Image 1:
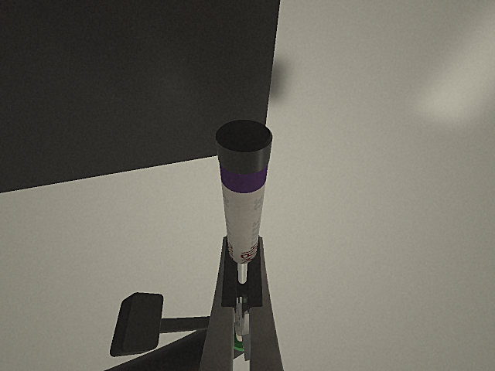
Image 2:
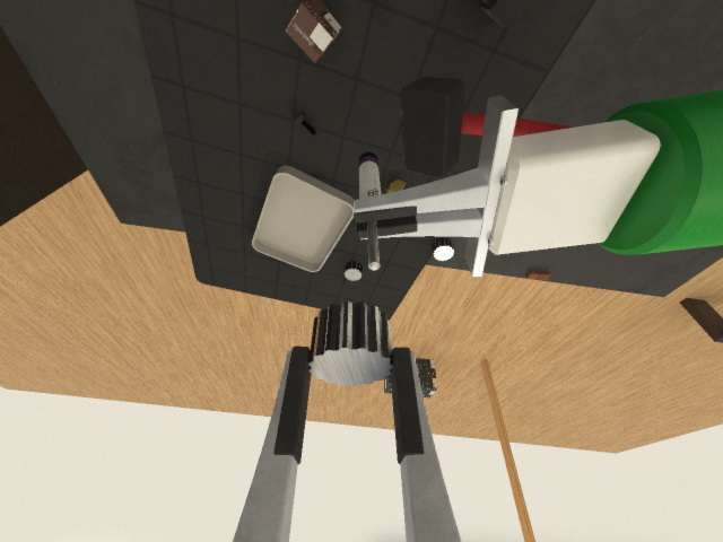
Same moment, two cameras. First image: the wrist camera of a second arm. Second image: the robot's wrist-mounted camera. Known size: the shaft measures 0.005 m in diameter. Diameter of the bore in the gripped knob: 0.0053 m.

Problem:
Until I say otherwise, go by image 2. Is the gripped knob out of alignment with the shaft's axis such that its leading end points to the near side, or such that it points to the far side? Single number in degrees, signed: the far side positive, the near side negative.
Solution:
0.0
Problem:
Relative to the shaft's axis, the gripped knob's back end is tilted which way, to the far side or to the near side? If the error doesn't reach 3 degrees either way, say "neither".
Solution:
neither
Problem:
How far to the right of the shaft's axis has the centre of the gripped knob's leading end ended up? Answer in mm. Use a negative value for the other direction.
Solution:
-9.5
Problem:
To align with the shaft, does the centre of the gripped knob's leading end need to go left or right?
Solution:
Right
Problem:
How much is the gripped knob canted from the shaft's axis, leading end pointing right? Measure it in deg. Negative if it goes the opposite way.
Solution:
0.0
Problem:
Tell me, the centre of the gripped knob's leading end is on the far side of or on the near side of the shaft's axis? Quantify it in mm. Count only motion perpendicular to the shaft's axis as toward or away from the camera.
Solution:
Far side, 2.3 mm
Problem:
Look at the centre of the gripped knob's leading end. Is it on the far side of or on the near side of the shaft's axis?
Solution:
Far side
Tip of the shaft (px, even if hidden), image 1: (242, 279)
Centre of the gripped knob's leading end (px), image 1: (243, 277)
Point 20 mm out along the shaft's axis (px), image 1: (242, 289)
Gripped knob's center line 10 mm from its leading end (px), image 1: (243, 282)
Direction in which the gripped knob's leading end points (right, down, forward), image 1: [0.02, -0.68, -0.73]
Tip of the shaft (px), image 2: (374, 268)
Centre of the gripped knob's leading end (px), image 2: (351, 324)
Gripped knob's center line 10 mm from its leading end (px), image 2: (351, 348)
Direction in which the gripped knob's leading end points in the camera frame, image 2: [-0.01, -0.72, 0.70]
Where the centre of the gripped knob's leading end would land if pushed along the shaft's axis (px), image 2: (352, 272)
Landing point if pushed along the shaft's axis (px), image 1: (244, 264)
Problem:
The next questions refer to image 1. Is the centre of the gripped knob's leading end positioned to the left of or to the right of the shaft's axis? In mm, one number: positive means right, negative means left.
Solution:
0.9
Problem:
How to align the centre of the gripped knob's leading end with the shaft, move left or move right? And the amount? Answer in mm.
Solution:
Left, 0.9 mm
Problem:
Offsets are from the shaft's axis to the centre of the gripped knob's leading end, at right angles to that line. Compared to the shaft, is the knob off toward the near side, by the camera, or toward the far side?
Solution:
Toward the far side, 9.7 mm.
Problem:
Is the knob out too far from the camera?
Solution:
Yes
